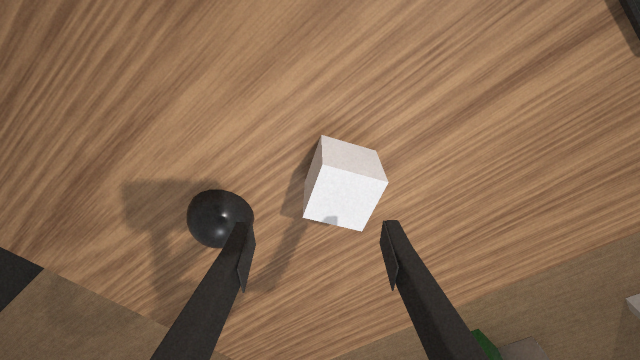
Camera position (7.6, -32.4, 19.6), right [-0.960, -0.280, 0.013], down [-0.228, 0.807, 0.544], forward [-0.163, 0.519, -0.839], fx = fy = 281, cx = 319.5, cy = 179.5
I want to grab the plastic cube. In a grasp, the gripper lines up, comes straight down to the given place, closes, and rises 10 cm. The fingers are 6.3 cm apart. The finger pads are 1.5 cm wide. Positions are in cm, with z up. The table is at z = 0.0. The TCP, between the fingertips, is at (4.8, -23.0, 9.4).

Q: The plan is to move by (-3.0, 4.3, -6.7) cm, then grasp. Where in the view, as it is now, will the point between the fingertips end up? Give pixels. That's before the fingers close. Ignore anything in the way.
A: (338, 219)

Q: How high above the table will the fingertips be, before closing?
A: 2.7 cm

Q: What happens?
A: It slips out as the fingers close.
